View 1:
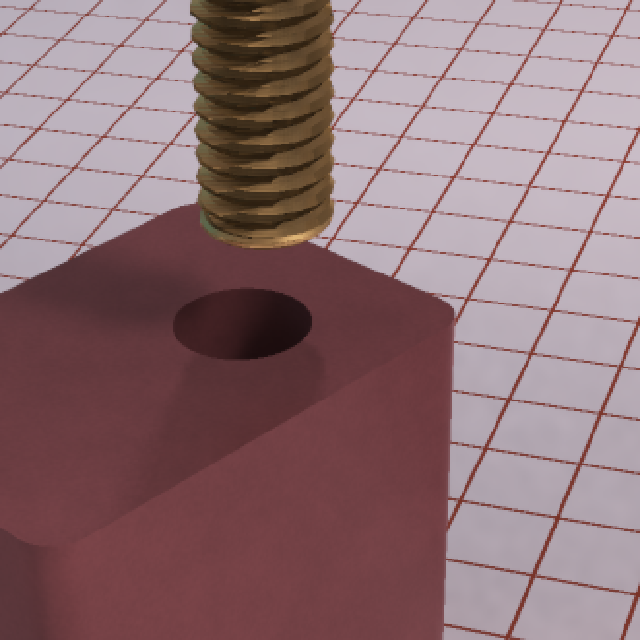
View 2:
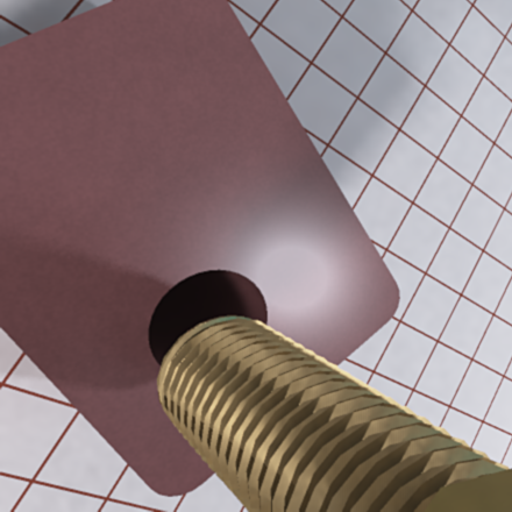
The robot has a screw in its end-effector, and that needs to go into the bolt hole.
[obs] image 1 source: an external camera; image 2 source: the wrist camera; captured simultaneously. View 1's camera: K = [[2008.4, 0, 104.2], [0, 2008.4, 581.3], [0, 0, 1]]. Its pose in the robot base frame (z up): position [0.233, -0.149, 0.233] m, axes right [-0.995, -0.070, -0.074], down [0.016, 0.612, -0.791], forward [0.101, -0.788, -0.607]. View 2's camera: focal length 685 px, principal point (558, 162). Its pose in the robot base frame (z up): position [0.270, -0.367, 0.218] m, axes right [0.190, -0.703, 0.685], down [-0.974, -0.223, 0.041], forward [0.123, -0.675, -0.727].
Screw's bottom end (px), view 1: (265, 220)
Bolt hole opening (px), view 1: (242, 323)
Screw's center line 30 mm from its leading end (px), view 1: (261, 21)
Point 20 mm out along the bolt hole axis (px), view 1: (237, 204)
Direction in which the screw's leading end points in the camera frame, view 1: [0.07, 0.79, 0.60]
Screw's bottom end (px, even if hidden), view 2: (220, 372)
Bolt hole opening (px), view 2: (211, 325)
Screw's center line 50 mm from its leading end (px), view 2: (363, 488)
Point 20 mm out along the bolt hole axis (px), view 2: (248, 349)
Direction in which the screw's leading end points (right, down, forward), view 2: [-0.69, -0.05, 0.72]
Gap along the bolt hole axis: 18.9 mm
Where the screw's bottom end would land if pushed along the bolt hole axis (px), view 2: (188, 345)
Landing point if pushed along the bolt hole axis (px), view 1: (269, 333)
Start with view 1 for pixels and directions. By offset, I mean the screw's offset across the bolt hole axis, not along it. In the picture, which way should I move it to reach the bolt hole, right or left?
left
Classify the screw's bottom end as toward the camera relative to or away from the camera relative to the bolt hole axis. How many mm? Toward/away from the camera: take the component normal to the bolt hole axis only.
Toward, 3.3 mm
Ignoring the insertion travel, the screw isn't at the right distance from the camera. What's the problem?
It's too close to the camera.
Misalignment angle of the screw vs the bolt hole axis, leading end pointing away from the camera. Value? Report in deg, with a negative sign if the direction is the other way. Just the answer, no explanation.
0
